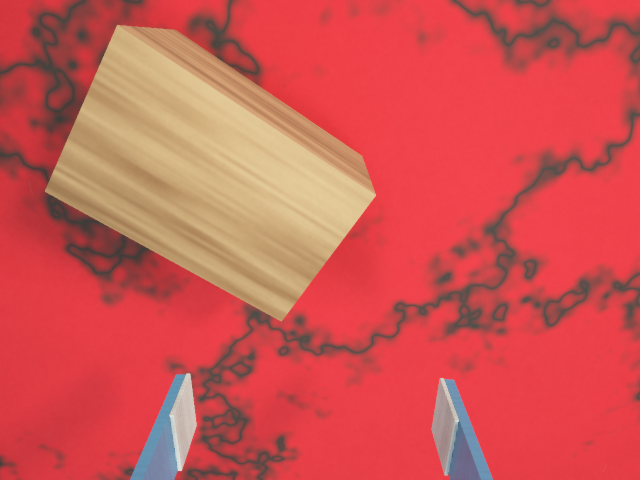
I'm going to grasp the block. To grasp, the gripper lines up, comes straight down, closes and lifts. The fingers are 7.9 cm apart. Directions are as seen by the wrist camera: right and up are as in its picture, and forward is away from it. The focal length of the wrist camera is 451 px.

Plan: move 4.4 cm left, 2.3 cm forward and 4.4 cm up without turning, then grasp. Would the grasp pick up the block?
No

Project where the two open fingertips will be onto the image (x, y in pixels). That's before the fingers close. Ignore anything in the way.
(95, 261) and (304, 265)

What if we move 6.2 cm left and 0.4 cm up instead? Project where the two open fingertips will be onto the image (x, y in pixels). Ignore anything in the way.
(3, 386) and (244, 391)
